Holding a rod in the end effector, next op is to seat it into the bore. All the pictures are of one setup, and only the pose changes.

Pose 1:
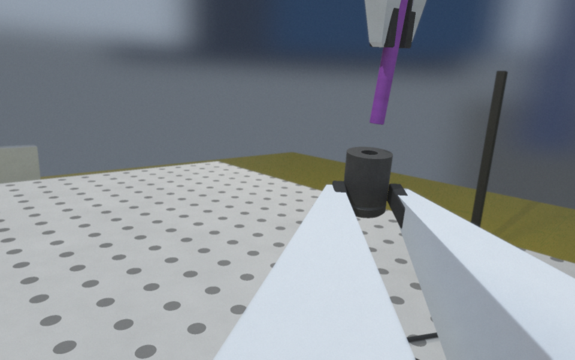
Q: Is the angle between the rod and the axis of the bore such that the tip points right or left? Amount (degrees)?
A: 4.1° left
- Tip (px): (376, 123)

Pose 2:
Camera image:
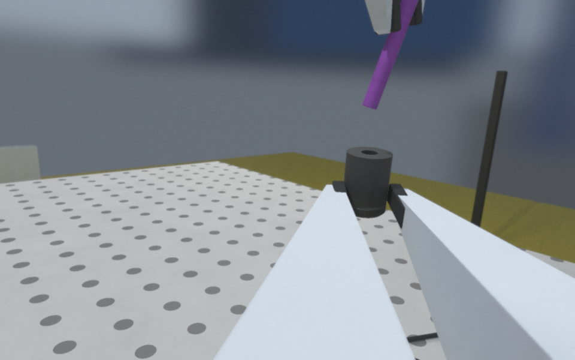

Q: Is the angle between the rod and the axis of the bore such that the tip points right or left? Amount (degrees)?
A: 14.7° left
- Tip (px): (369, 107)

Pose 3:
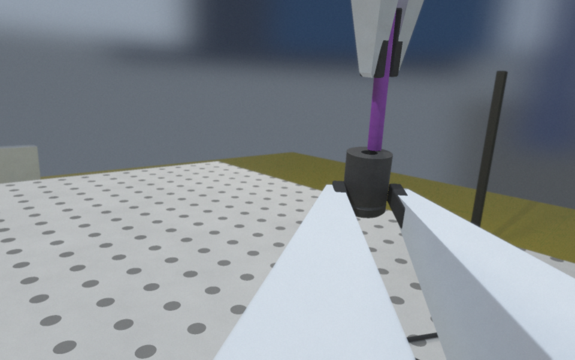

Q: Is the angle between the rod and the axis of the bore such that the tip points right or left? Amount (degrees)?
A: 1.0° right
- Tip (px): (374, 149)

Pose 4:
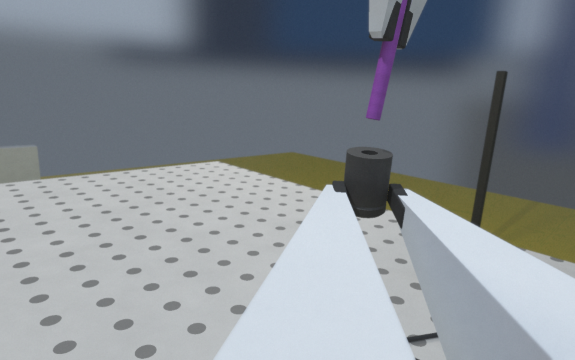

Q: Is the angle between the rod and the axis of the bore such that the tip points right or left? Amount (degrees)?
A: 6.3° left
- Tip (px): (372, 119)

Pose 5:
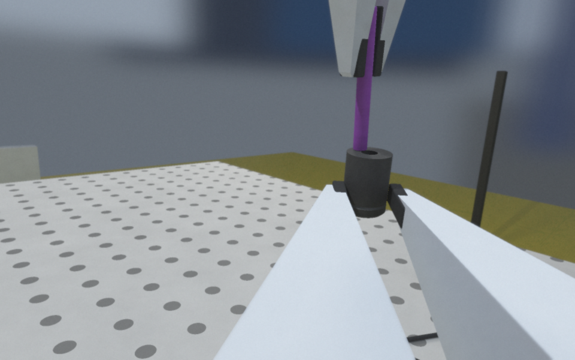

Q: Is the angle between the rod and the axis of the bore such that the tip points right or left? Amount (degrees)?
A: 2.1° right
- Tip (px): (359, 149)

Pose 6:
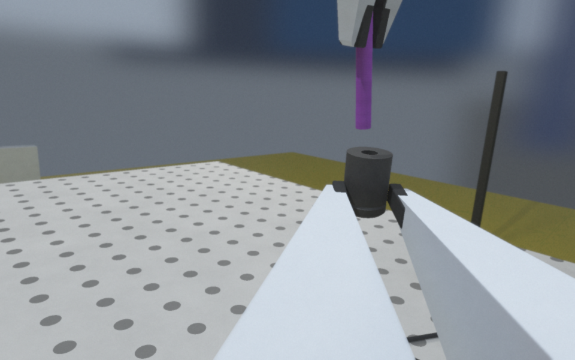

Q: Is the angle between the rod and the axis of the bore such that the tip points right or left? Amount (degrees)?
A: 5.3° right
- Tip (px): (363, 128)

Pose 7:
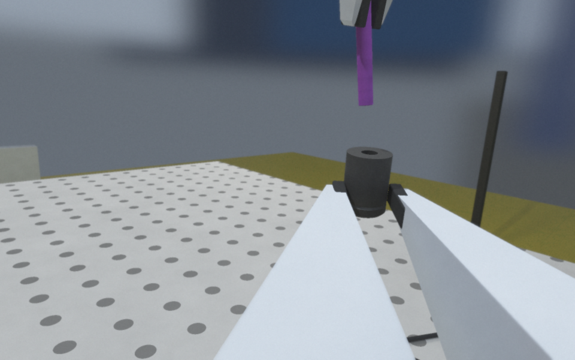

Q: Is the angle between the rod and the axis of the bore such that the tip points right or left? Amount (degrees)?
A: 7.6° right
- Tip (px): (365, 105)

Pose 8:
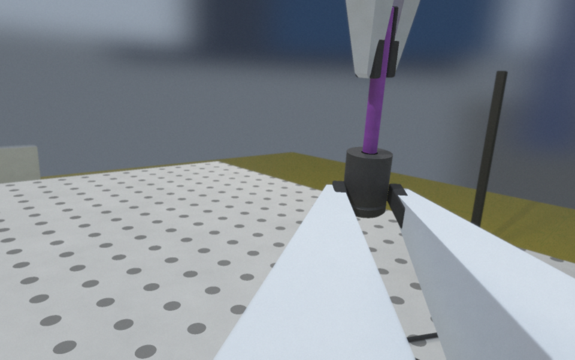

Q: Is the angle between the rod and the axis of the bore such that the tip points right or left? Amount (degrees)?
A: 0.0°
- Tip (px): (369, 152)
